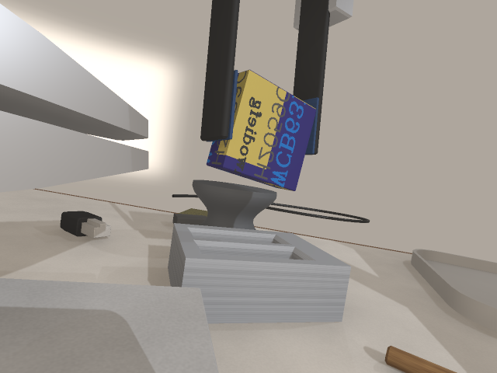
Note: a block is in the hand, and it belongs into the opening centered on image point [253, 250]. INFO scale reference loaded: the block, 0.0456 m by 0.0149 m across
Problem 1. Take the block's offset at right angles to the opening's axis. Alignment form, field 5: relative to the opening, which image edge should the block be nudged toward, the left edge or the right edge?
Right edge

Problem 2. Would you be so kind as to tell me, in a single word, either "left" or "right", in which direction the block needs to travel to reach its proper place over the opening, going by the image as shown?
right

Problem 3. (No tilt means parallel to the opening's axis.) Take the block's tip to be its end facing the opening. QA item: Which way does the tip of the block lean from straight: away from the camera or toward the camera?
The tip leans 6° toward the camera.

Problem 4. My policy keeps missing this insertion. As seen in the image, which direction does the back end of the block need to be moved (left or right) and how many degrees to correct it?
Left, 6 degrees

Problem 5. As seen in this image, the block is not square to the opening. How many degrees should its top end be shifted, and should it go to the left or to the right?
6 degrees, to the left

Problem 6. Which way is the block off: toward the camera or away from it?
Away from the camera, 13.8 mm.
